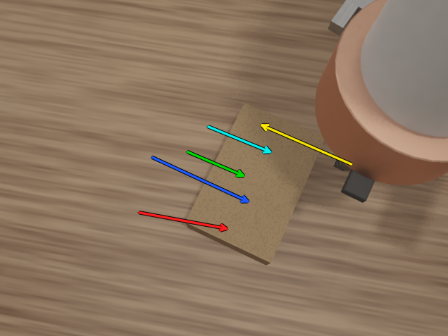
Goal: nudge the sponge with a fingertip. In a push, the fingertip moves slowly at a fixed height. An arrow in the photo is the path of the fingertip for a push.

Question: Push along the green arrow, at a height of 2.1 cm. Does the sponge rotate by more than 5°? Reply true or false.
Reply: false
